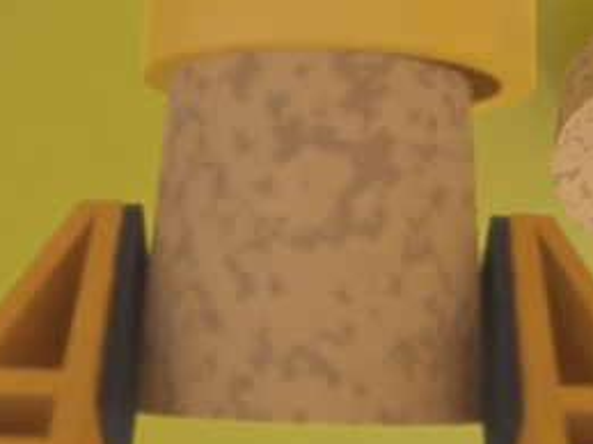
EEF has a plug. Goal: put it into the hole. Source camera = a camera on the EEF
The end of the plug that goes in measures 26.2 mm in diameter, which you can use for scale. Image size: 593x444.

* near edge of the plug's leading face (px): (320, 50)
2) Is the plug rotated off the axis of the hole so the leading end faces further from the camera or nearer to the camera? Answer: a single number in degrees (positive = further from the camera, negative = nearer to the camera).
0
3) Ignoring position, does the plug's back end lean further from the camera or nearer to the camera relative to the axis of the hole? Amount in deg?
0°
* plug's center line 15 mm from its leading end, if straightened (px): (314, 267)
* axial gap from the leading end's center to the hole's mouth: 0 mm
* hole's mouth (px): (338, 85)
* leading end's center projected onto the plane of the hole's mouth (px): (320, 81)
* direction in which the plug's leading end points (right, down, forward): [0.03, -0.99, 0.15]
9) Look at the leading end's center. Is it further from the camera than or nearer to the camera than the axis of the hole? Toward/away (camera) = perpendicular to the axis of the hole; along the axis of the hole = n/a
nearer
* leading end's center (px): (320, 84)
